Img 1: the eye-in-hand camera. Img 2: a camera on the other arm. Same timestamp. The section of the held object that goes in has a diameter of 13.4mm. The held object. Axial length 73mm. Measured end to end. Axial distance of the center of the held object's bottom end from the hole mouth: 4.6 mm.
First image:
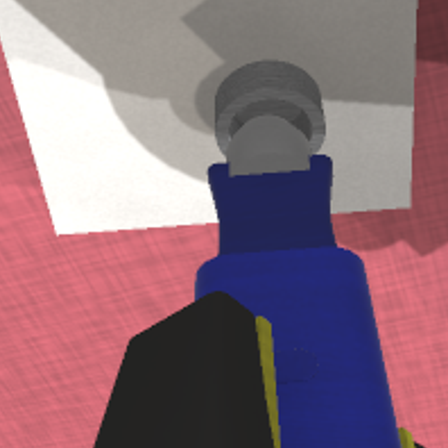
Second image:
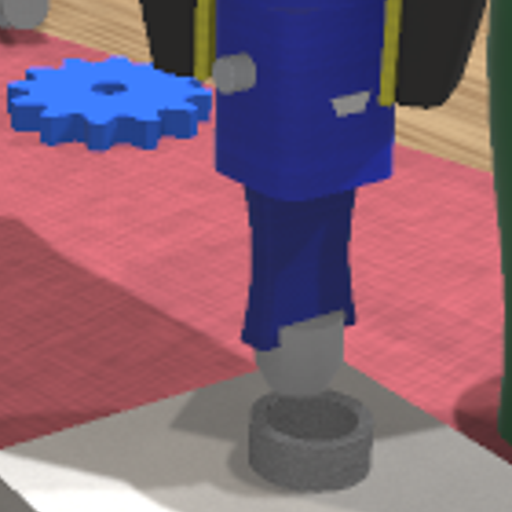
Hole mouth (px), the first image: [270, 132]
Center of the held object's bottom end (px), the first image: [266, 137]
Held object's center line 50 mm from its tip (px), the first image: [292, 415]
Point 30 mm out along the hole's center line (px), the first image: [284, 274]
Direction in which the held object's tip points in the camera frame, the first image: [0.00, -0.51, 0.86]
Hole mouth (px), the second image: [311, 416]
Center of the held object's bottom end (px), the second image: [297, 383]
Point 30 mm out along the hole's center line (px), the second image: [323, 238]
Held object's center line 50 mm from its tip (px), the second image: [305, 68]
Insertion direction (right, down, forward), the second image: [0.02, 0.91, 0.41]
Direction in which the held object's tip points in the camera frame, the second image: [0.05, 0.93, 0.37]
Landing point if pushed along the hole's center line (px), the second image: [296, 409]
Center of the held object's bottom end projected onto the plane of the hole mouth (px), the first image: [265, 119]
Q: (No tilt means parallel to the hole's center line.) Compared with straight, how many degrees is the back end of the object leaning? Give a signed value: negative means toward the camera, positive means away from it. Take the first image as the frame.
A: -3°
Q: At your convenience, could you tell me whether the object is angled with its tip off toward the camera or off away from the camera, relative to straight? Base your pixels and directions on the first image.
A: Away
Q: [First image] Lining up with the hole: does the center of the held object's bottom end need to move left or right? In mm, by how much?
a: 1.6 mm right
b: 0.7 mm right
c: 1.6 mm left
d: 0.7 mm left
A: b
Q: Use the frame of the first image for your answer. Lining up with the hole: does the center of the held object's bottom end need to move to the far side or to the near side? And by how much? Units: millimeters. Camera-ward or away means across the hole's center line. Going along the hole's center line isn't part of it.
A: Far side, 3.0 mm
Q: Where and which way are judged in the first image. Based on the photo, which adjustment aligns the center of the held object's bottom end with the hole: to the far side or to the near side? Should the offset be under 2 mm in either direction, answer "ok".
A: Far side
